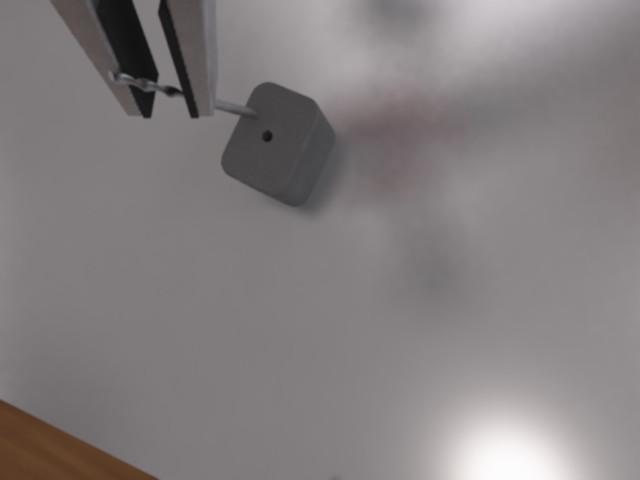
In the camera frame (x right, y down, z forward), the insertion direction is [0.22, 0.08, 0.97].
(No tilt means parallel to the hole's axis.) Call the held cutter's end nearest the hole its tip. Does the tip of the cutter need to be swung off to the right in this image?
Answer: No.
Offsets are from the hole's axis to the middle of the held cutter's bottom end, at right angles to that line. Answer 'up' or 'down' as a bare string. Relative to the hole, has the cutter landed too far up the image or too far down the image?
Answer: up
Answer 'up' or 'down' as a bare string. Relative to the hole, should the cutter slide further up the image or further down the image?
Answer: down
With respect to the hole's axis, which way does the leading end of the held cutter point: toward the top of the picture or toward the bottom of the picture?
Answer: Up
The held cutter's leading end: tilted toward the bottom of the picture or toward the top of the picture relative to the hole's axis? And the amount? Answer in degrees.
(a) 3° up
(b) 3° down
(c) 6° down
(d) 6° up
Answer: d
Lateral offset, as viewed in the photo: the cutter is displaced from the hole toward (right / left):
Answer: Left
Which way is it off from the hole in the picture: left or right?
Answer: Left
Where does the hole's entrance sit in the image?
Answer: (266, 136)
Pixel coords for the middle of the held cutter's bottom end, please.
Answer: (256, 114)
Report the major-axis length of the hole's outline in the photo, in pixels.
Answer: 12 px
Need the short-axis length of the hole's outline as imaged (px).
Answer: 11 px
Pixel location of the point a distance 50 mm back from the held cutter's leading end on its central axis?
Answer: (132, 81)
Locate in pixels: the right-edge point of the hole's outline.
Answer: (272, 135)
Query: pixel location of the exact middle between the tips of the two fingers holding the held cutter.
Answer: (174, 96)
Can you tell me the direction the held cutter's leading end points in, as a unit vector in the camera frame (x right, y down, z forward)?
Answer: [0.55, -0.04, 0.84]
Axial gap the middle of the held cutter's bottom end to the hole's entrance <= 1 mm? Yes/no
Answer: Yes
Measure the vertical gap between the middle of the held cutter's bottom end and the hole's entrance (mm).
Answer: 0.6 mm
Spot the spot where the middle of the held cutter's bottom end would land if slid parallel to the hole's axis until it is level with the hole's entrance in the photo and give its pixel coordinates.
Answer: (257, 115)
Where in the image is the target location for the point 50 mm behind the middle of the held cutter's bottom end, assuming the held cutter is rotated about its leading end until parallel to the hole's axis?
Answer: (187, 48)
